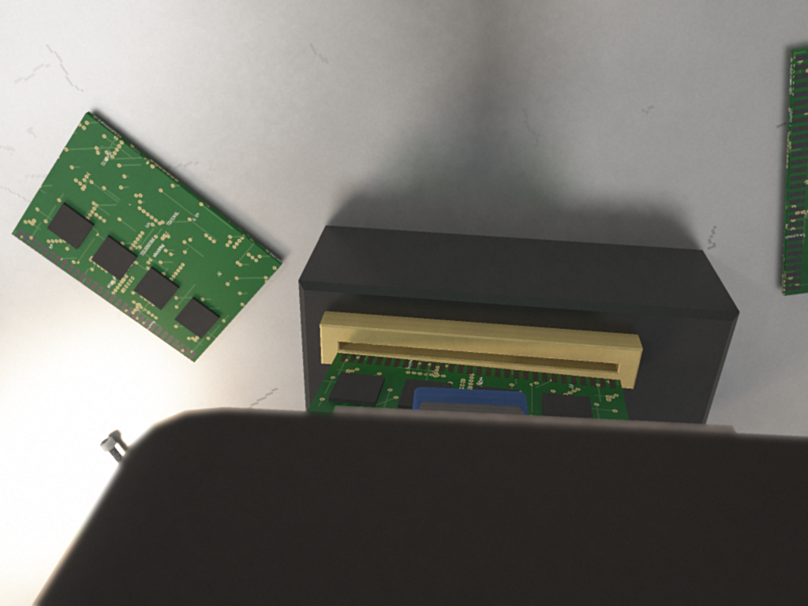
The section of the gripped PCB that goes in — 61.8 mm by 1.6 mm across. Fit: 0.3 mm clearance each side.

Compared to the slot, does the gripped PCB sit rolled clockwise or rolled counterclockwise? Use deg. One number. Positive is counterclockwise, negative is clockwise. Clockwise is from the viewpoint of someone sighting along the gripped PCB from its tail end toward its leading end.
1
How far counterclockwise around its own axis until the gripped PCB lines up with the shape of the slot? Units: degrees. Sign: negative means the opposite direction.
-1
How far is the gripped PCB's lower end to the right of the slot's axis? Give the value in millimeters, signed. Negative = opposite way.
0
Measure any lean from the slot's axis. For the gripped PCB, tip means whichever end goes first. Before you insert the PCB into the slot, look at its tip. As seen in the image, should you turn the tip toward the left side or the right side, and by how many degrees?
The left side, 3 degrees
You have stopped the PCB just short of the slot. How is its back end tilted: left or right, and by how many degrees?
Left, 3°
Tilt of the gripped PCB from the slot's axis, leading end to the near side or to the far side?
Far side
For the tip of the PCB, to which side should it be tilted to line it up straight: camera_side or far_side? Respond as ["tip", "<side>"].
["tip", "camera_side"]
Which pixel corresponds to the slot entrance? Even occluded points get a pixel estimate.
[476, 357]
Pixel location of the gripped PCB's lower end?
[474, 368]
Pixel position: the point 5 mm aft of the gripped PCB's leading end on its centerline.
[472, 380]
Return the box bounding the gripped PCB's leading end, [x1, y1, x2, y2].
[342, 352, 615, 385]
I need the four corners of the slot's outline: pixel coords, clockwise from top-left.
[340, 342], [617, 364], [615, 372], [341, 350]
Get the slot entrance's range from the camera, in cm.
16.0 cm
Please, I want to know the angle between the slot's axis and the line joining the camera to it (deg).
34°
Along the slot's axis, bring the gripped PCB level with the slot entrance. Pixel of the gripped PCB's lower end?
[474, 358]
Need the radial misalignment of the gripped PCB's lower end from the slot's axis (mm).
1 mm
